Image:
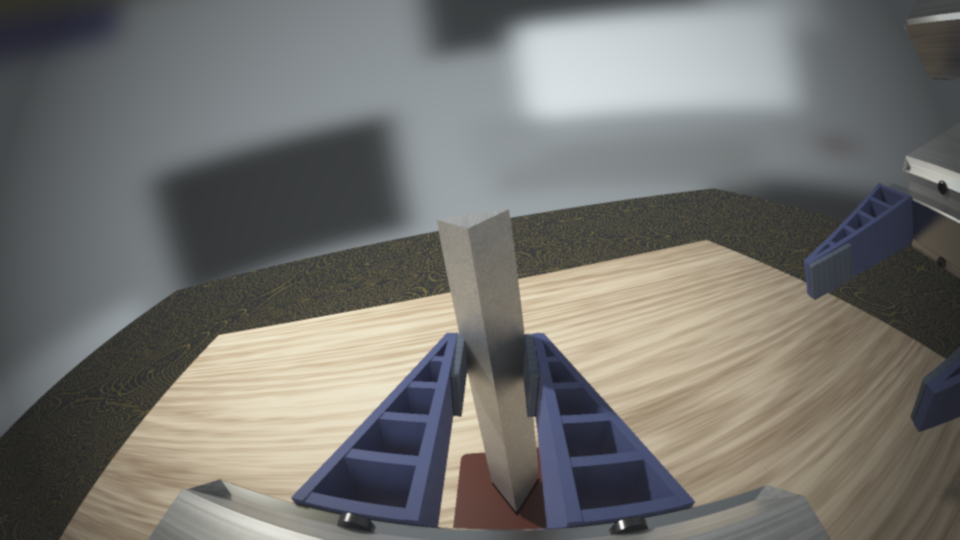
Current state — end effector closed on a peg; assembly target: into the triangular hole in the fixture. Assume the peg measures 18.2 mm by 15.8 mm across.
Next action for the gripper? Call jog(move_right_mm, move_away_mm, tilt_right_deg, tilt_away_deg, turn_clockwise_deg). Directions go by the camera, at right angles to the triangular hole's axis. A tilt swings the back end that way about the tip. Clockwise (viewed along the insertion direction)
jog(0.1, 0.0, 0, 0, 0)

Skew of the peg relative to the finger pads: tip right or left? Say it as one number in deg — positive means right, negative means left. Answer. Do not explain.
8
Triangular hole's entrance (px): (516, 492)
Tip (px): (515, 489)
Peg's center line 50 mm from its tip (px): (499, 392)
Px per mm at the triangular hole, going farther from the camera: 2.0
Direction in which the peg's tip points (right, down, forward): [0.15, 0.93, 0.33]
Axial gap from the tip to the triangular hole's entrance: 2.0 mm
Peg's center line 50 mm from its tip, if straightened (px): (499, 392)
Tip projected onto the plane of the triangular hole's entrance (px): (516, 492)
